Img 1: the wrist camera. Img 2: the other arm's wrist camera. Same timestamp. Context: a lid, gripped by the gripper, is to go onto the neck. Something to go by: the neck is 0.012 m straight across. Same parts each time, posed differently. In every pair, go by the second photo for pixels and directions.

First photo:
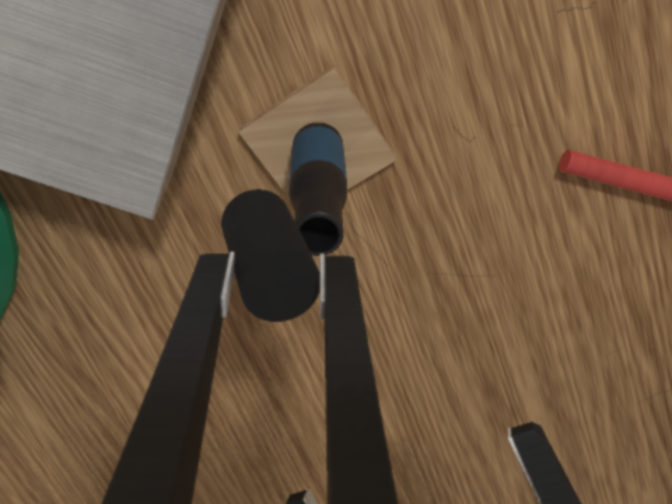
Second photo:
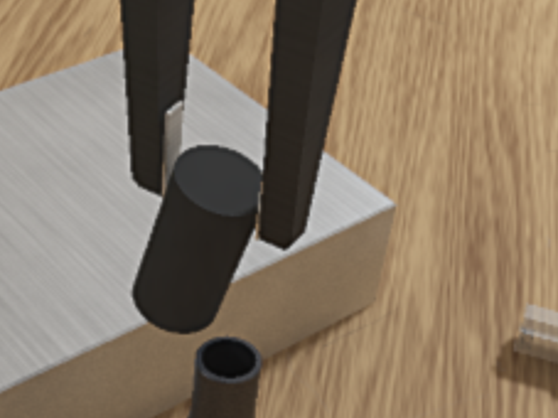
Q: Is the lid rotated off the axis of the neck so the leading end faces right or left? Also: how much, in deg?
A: Left, 13°
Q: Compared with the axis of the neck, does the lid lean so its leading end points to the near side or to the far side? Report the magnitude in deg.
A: Far side, 6°
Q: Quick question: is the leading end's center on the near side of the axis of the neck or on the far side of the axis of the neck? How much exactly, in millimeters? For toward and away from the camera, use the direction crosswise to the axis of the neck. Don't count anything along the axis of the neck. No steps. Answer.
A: Far side, 12 mm
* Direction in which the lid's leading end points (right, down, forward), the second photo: [-0.26, 0.58, 0.77]

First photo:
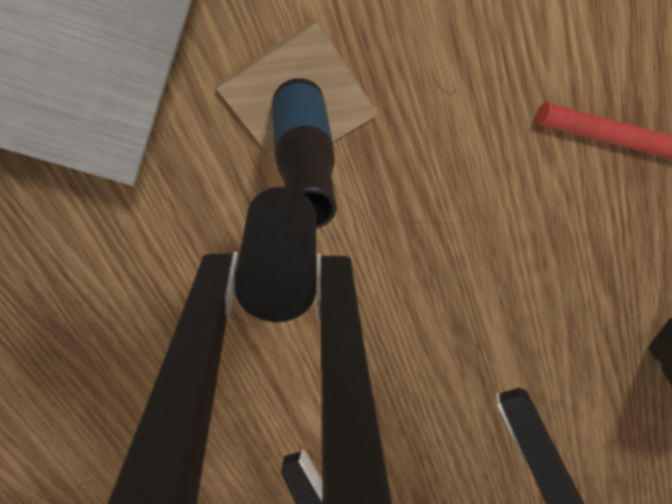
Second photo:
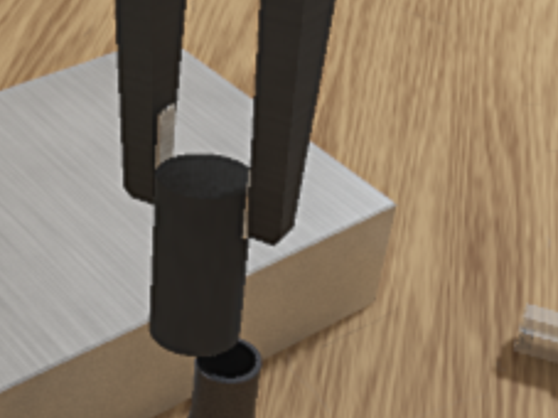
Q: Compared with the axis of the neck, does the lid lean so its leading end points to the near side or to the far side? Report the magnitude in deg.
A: Near side, 9°
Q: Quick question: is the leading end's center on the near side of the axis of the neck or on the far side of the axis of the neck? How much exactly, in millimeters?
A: Far side, 3 mm
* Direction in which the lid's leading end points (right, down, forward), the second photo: [-0.05, 0.79, 0.61]
